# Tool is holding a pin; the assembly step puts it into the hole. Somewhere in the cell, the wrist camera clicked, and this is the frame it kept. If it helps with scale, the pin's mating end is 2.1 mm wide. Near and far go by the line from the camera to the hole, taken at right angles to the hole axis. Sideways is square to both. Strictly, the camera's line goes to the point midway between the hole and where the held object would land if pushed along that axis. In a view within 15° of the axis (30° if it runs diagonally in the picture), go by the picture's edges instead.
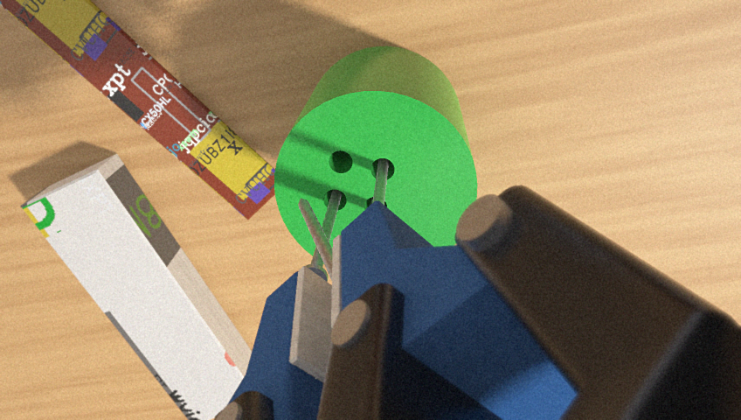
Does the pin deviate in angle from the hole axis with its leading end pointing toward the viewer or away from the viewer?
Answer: Away

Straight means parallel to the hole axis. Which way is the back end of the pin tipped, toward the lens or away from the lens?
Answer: Toward the lens

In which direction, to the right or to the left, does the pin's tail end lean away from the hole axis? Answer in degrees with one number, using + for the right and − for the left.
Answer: 17

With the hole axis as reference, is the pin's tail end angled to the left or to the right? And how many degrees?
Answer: 17 degrees right

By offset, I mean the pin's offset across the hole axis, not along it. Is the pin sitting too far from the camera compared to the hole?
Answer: Yes

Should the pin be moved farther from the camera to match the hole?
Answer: No

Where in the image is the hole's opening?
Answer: (340, 162)

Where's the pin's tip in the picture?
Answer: (301, 198)

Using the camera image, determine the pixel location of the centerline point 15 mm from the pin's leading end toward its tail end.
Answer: (316, 231)

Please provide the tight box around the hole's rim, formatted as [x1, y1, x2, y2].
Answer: [328, 150, 352, 173]

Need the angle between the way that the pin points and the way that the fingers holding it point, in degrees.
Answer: 16

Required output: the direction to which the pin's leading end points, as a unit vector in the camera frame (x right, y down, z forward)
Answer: [-0.27, -0.38, 0.88]

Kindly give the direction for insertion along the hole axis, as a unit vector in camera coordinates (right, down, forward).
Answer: [0.06, -0.45, 0.89]

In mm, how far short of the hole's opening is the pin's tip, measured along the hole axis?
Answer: 7.9 mm

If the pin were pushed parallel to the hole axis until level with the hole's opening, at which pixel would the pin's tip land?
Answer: (307, 182)
